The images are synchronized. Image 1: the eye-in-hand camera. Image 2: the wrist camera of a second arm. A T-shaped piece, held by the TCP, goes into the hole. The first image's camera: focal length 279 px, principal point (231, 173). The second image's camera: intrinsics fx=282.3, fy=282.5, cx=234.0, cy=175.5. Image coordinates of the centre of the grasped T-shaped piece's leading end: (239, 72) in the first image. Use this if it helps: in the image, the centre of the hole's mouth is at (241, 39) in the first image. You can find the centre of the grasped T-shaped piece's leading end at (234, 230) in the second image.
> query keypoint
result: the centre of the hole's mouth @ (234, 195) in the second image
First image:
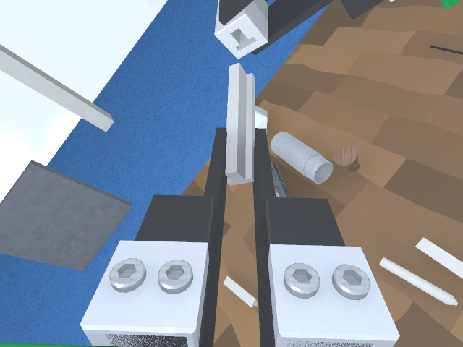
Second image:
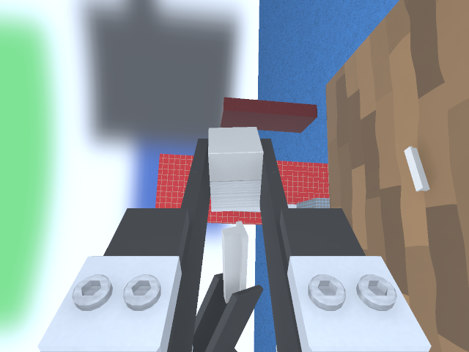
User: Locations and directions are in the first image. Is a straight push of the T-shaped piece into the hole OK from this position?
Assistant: Not yet. Roll the T-shaped piece 12.9° anticlockwise, as seen from its back end. Then push it straight in.
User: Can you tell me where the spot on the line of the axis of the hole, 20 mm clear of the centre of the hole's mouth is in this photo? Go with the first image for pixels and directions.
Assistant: (239, 70)
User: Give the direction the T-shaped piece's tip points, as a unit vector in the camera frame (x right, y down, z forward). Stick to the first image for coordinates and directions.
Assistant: [0.03, -0.90, 0.43]
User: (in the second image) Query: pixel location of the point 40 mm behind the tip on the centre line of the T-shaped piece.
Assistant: (233, 282)
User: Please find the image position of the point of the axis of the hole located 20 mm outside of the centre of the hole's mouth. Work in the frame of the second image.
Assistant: (233, 228)
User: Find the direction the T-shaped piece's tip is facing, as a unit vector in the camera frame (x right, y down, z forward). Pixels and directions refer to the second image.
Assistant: [0.00, -0.82, -0.57]
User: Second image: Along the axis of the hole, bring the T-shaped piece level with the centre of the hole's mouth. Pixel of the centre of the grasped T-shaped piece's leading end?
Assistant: (234, 196)
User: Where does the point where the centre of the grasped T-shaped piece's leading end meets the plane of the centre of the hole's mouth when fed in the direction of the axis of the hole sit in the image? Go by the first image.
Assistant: (241, 39)
